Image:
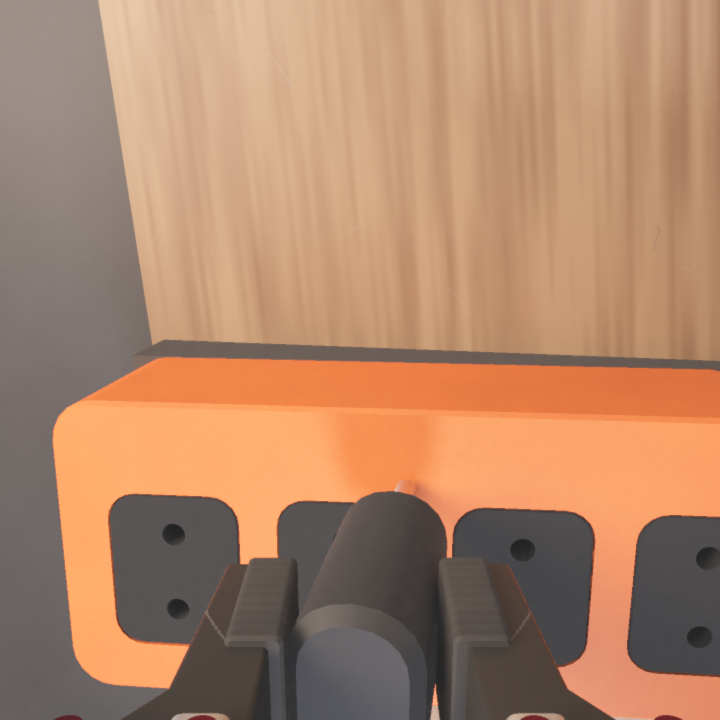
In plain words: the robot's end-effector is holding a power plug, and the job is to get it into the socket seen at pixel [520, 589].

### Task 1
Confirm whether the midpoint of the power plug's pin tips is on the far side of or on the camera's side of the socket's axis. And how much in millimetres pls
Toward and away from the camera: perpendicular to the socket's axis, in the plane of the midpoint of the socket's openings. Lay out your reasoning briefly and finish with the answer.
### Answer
Tip at (405, 527), socket at (520, 589)
Gap along the axis ≈ 0.8 mm
Pushed straight in, it lands at (405, 525)
Its miss has a component of 69.3 px towards the camera
Scale that way ≈ 4.13 px/mm
Offset = 69.3 / 4.13 = 16.8 mm
Answer: 16.8 mm to the camera's side
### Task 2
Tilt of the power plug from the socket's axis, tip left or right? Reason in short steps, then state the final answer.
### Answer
Tip at (405, 527)
50 mm back along its center line: (363, 679)
If it were straight, that would be at (393, 669)
The difference has a component of 31.2 px left
At about 6.45 px/mm, that's 31.2 / 6.45 = 4.8 mm
Its rear end leans asin(4.8 / 50) = 6° that way, so its tip points right
Answer: Right
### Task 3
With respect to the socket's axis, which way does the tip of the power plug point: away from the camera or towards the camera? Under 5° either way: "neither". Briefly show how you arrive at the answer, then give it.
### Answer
Tip at (405, 527)
50 mm back along its center line: (363, 679)
If it were straight, that would be at (393, 669)
The difference has a component of 10.2 px away from the camera
At about 5.77 px/mm, that's 10.2 / 5.77 = 1.8 mm
Its rear end leans asin(1.8 / 50) = 2° that way, so its tip points towards the camera
Answer: neither
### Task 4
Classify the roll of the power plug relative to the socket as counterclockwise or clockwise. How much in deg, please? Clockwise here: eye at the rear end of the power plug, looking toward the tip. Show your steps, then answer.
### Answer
Across its tip, its midline runs from (396, 526) to (415, 528)
Matched to the socket, that would run from (396, 526) to (415, 528)
So it's rolled about 0°
Answer: 0°
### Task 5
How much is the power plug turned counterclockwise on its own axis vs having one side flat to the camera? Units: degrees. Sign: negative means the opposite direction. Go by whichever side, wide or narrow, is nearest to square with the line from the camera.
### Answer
13
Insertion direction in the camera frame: [0.09, -0.22, 0.97]
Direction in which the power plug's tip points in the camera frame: [0.18, -0.26, 0.95]
